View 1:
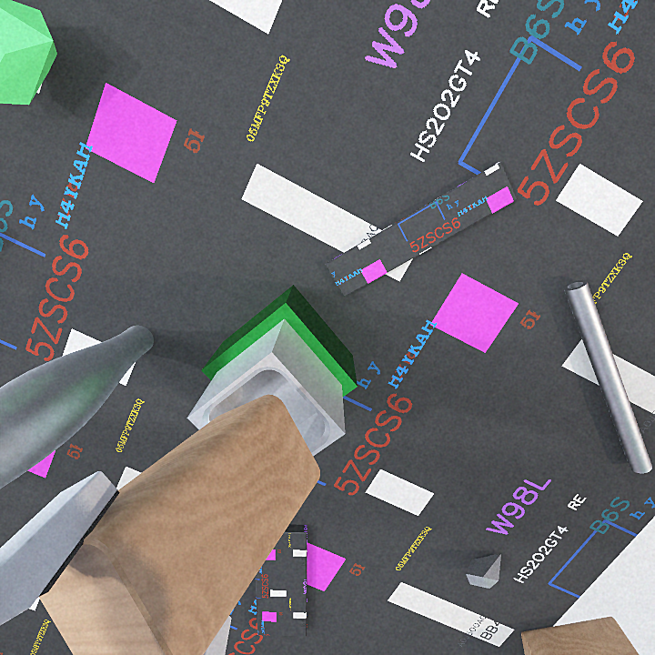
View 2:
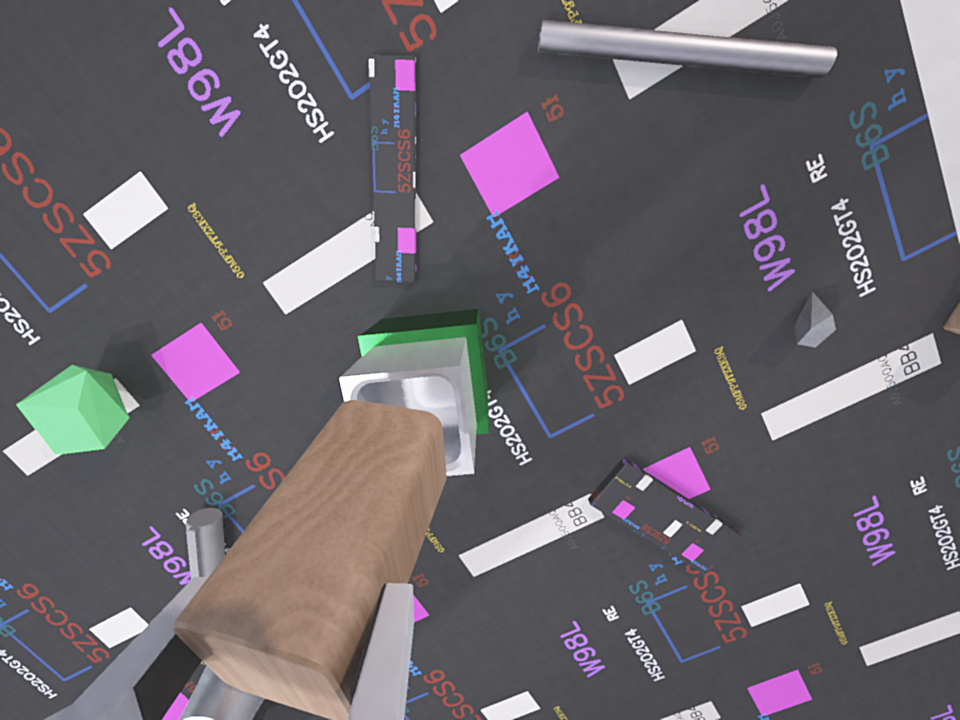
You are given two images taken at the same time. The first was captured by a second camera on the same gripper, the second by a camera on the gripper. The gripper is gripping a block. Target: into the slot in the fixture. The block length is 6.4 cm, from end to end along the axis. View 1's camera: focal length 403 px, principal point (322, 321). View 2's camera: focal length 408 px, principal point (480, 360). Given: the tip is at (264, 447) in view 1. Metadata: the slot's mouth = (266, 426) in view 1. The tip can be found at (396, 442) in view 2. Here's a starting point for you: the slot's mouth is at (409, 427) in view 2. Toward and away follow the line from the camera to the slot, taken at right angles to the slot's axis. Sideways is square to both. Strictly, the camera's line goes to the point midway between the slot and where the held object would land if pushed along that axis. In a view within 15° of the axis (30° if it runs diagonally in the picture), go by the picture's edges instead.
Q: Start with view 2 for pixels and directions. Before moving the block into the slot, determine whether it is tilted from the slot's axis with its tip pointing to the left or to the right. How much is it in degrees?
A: right, 4°

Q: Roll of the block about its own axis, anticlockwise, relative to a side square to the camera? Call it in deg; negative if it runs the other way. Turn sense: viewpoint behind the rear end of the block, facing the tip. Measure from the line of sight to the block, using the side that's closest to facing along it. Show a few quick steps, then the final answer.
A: Across its tip, its midline runs from (351, 434) to (443, 450)
Square to the camera, that would run from (352, 419) to (439, 464)
So it's rolled about 27° anticlockwise
Answer: 27

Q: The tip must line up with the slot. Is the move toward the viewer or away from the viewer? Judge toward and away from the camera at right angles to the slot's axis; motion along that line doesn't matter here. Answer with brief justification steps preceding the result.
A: View 2: tip at (396, 442), slot at (409, 427)
View 1: tip at (264, 447), slot at (266, 426)
Let g be the gap along the axis, d the offset away from view 2's camera, and s the offset to the right in view 2
s ≈ -1.9 mm
In view 2 it looks 5.8 mm out along the axis: 0.47 g + 0.88 d + 0.01 s = 5.8
In view 1 it looks 1.5 mm across the axis (right is positive): -0.91 d + 0.42 s = 1.5
Solving: g = 17.1 mm, d = -2.5 mm
Answer: away

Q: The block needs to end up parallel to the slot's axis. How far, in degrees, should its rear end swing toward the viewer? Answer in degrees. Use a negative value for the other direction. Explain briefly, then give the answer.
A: If it were straight, the block would be seen about 30° from end-on
It's seen about 52° from end-on
Its rear end leans 52 - 30 = 22° away from the viewer, so its tip points toward the viewer
Answer: 22

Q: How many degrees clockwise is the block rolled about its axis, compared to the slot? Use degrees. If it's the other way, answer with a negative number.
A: 8

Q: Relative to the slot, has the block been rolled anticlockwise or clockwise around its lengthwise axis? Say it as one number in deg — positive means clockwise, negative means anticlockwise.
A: 8
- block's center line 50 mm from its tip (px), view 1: (149, 566)
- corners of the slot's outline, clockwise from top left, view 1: (200, 419), (270, 365), (332, 432), (262, 481)
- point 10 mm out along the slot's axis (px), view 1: (262, 441)
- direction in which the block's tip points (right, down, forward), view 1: [0.39, -0.25, 0.89]
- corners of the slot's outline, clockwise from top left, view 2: (351, 386), (451, 376), (463, 465), (370, 474)
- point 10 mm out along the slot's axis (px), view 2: (403, 440)
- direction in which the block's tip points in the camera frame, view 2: [0.23, -0.56, 0.80]
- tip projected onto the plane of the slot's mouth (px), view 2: (406, 419)
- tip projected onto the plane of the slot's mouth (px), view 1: (272, 420)

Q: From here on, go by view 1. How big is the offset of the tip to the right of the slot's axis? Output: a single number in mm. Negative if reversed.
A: 1.5

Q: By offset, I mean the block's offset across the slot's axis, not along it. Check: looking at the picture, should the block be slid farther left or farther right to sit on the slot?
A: Farther left
